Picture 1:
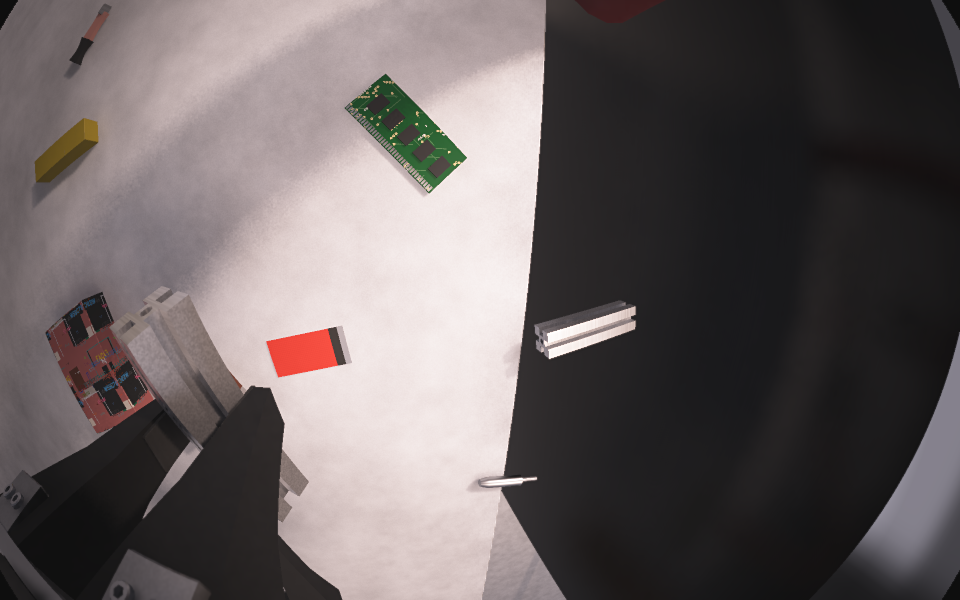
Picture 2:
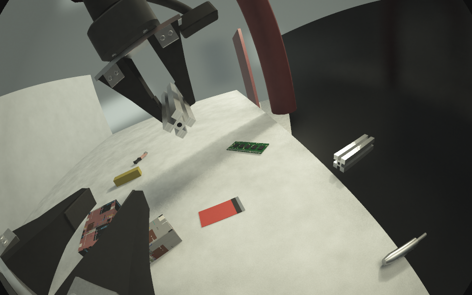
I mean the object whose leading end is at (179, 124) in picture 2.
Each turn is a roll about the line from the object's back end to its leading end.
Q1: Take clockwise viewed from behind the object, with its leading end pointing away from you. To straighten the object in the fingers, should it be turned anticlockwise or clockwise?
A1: anticlockwise
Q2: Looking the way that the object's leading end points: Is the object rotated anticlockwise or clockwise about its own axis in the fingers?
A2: clockwise
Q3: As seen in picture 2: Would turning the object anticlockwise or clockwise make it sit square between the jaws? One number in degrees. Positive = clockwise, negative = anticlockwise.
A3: 22.1
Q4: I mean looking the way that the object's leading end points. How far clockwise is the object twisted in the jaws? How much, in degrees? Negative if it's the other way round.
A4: 22.1
